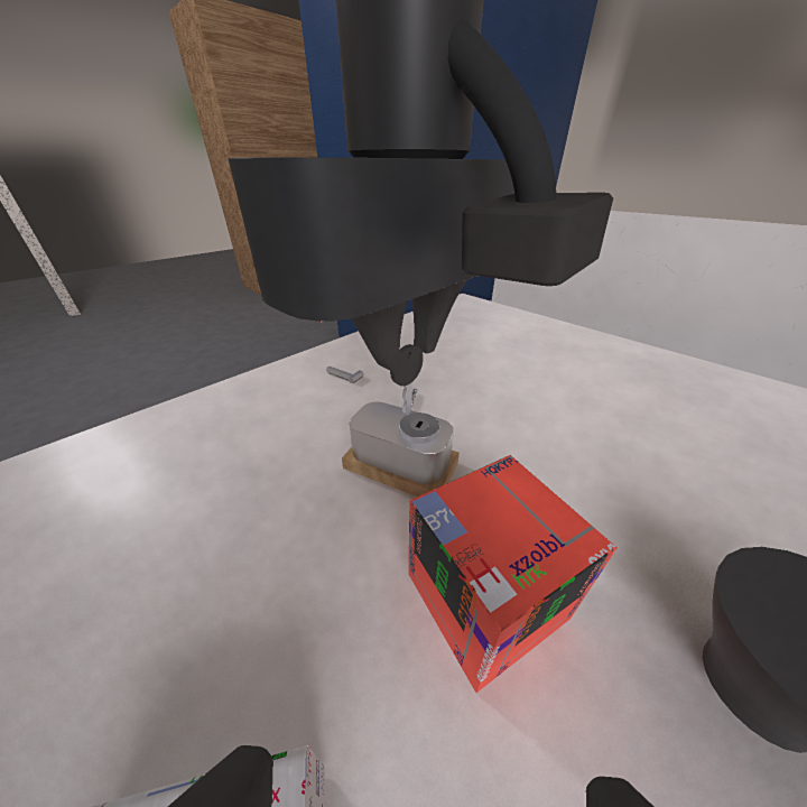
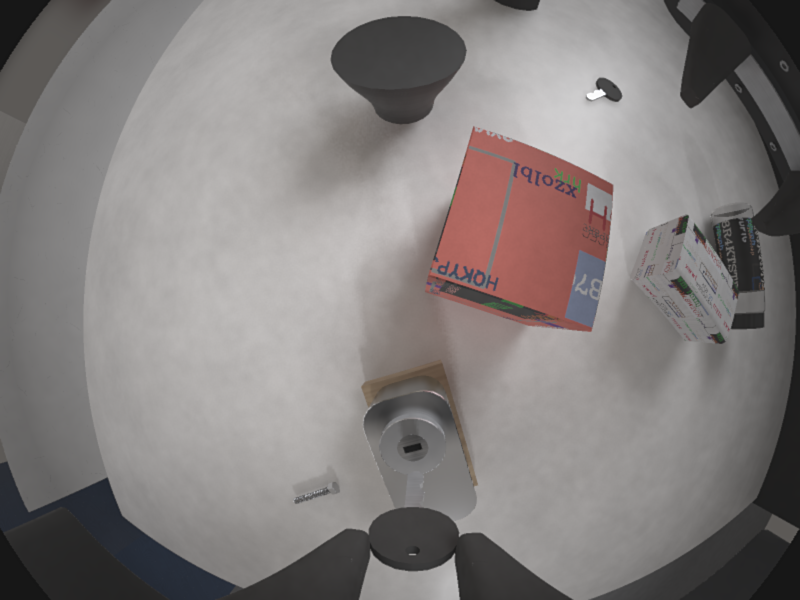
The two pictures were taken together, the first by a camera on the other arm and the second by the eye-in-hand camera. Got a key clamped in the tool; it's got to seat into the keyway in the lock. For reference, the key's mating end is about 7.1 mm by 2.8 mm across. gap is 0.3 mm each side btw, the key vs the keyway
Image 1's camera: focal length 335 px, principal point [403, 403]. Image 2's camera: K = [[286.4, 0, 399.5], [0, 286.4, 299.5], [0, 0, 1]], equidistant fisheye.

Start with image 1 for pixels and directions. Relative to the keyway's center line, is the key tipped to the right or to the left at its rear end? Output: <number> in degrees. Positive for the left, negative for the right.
0.0
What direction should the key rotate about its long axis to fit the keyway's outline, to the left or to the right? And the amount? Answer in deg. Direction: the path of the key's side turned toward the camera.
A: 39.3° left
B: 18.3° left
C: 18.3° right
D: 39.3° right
C
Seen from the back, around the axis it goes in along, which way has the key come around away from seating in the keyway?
Clockwise
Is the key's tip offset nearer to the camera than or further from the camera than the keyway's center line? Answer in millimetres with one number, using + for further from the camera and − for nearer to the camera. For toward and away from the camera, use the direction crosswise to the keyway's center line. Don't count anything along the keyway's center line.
+5.3
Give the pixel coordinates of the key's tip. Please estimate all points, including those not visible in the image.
[406, 413]
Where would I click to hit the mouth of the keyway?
[419, 424]
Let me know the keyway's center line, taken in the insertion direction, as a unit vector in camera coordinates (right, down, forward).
[0.00, 0.81, 0.58]
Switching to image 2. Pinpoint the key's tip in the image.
[416, 474]
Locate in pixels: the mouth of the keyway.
[412, 448]
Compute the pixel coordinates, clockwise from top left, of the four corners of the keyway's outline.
[402, 447], [420, 442], [422, 449], [405, 453]
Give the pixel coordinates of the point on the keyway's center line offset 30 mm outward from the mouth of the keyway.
[409, 487]
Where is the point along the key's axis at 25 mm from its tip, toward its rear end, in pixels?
[414, 510]
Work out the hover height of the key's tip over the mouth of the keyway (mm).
5.0
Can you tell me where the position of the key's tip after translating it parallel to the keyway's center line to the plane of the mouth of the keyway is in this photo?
[416, 468]
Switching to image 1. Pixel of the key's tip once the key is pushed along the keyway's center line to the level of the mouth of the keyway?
[406, 419]
